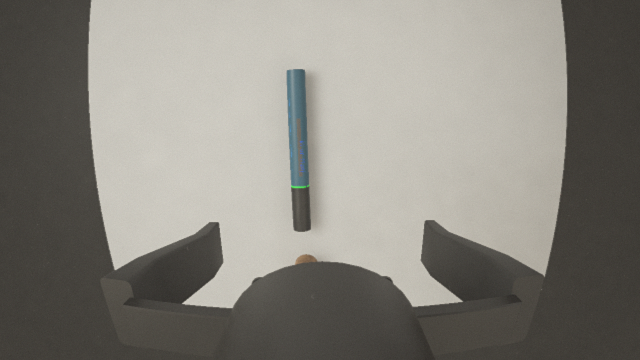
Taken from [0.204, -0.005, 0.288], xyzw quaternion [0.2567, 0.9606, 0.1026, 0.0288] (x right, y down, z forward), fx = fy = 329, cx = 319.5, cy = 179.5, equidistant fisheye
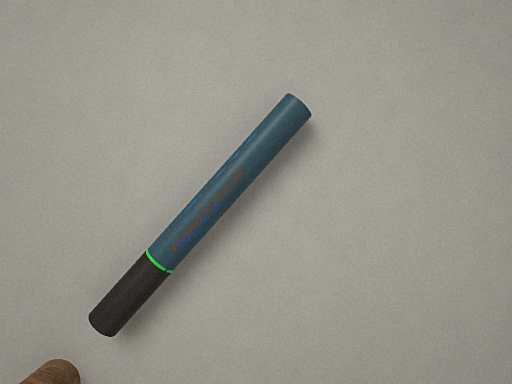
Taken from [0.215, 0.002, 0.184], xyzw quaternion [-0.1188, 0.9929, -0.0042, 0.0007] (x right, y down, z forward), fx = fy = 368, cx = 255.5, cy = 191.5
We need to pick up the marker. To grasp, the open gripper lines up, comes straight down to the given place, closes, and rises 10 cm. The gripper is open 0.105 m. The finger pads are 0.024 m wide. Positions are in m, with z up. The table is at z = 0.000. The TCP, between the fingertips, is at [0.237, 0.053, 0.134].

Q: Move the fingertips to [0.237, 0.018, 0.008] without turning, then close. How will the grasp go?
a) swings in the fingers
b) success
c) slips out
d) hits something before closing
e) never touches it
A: b

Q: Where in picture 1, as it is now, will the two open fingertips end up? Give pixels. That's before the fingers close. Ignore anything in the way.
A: [240, 153] and [361, 151]
